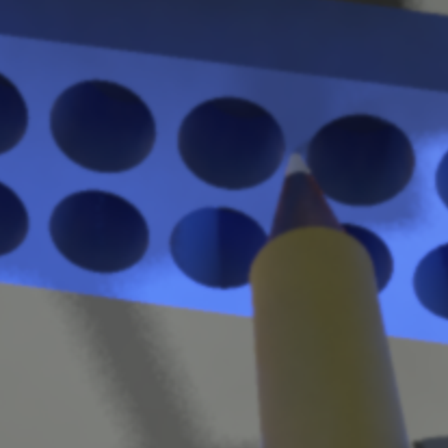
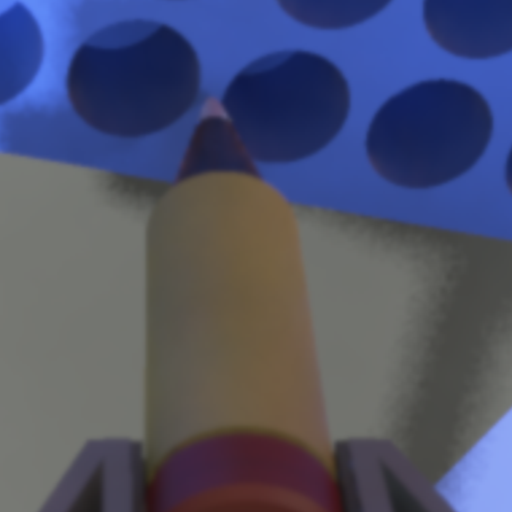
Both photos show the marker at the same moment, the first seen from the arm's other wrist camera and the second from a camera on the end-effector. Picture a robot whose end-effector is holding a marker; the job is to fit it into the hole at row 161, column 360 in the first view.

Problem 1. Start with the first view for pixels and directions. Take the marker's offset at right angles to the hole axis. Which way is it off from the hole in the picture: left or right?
Left
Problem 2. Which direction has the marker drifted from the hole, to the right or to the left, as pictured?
It has drifted to the left.
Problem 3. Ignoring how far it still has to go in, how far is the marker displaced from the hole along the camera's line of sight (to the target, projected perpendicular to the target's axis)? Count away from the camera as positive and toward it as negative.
-1.0 mm
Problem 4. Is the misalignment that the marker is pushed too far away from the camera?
No
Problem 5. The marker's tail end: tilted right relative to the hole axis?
yes
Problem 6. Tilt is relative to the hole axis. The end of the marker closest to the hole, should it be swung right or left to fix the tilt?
It should be swung right.
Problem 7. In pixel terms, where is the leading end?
(295, 158)
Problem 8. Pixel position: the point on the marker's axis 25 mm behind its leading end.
(306, 242)
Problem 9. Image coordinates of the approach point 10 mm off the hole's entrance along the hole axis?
(359, 192)
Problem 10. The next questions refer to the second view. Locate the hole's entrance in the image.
(133, 79)
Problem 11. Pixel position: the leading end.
(211, 103)
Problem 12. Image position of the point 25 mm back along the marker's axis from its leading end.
(218, 198)
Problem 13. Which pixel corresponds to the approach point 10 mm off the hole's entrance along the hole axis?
(142, 116)
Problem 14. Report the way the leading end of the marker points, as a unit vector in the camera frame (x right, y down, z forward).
[0.02, -0.51, 0.86]
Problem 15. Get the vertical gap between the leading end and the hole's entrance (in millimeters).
2.2
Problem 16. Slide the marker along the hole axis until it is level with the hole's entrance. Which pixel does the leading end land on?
(209, 95)
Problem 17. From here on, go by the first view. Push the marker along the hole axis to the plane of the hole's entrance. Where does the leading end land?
(296, 151)
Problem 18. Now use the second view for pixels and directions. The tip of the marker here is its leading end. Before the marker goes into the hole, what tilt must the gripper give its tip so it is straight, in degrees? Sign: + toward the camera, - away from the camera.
+4°
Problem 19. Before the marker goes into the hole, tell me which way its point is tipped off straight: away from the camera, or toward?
Away
